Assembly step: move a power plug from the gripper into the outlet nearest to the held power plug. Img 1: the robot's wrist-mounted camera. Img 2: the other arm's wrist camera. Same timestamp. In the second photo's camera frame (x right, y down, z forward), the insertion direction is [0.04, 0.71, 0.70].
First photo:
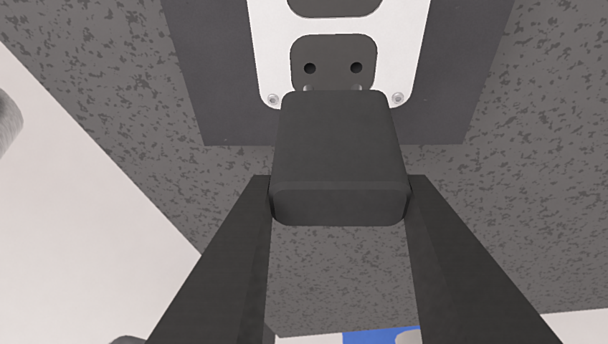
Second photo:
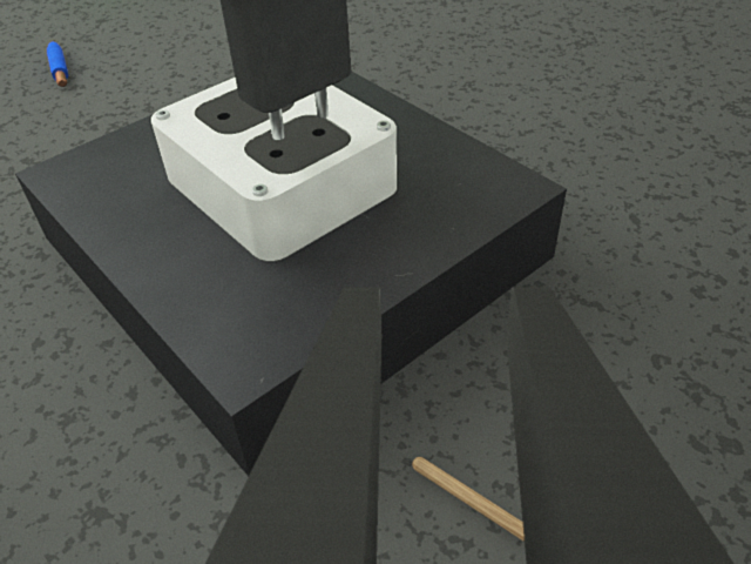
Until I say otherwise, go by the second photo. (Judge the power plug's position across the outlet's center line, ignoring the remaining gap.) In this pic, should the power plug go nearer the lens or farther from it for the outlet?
Farther
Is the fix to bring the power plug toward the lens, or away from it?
Away from the lens, 4 mm.
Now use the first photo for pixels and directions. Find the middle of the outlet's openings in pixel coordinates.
(333, 68)
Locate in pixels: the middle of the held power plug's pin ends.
(332, 88)
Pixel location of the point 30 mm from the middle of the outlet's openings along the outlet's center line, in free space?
(335, 109)
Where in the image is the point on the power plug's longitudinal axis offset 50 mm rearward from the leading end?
(337, 176)
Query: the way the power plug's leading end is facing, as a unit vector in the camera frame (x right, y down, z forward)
[0.03, -0.69, 0.72]
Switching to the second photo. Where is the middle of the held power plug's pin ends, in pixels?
(301, 126)
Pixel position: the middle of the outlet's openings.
(297, 142)
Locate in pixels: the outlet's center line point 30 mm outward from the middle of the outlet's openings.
(287, 65)
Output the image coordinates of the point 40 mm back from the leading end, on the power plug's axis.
(287, 13)
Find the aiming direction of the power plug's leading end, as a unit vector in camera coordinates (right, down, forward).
[0.04, 0.71, 0.70]
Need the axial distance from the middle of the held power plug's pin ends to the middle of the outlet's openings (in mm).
9 mm
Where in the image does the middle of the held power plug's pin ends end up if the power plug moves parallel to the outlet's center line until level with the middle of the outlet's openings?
(304, 148)
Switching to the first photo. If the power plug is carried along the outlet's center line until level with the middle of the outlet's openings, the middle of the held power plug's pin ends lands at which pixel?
(331, 77)
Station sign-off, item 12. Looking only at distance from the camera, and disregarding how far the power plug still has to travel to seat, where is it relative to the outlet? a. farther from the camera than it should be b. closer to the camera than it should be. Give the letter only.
a
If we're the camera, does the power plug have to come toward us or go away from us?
toward us
